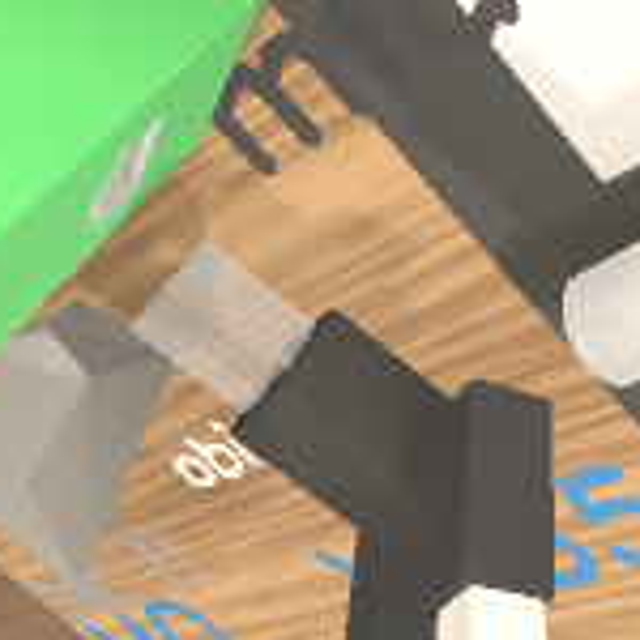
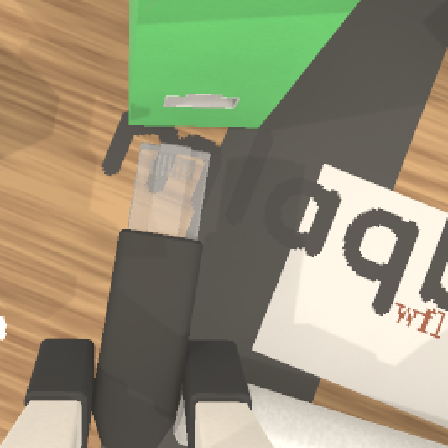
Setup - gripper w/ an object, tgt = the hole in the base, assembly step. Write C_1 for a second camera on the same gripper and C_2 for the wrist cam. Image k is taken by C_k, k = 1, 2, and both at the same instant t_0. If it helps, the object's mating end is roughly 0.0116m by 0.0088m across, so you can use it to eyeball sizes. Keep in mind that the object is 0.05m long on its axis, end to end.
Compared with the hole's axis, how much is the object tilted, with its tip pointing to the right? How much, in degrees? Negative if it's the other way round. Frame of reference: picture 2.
8
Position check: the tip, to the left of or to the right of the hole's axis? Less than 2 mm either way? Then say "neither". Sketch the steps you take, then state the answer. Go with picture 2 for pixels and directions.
Tip at (175, 150), hole at (201, 102)
Gap along the axis ≈ 9.7 mm
Pushed straight in, it lands at (175, 94)
Its miss has a component of 25.4 px to the left
Scale that way ≈ 5.79 px/mm
Offset = 25.4 / 5.79 = 4.4 mm
Final answer: Left
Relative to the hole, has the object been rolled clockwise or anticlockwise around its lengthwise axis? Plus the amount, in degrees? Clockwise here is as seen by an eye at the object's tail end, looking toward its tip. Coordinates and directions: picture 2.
1° anticlockwise
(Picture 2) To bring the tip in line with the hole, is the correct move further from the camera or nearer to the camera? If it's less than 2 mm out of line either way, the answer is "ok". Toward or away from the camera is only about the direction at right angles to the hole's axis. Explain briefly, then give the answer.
Picture 2: tip at (175, 150), hole at (201, 102)
Picture 1: tip at (166, 283), hole at (128, 174)
Let g be the gap along the axis, d the offset away from picture 2's camera, and s the offset to the right in picture 2
s ≈ -4.4 mm
In picture 2 it looks 8.1 mm out along the axis: 0.97 g + 0.23 d = 8.1
In picture 1 it looks 7.4 mm across the axis (down is positive): -0.82 d - 0.58 s = 7.4
Solving: g = 9.8 mm, d = -5.9 mm
Final answer: Further
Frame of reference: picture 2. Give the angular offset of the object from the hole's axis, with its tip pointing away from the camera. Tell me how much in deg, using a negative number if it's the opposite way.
1
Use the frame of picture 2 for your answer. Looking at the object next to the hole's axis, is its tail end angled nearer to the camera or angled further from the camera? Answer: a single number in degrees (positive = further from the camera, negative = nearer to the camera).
-1
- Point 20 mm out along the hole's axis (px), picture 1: (289, 275)
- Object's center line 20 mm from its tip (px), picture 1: (316, 396)
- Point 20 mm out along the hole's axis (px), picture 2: (200, 214)
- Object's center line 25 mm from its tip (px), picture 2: (151, 296)
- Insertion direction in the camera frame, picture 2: [0.01, -1.00, 0.08]
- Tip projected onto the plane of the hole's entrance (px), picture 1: (86, 233)
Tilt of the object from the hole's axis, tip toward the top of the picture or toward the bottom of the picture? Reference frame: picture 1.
Up
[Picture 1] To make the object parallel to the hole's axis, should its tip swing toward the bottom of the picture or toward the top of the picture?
Down
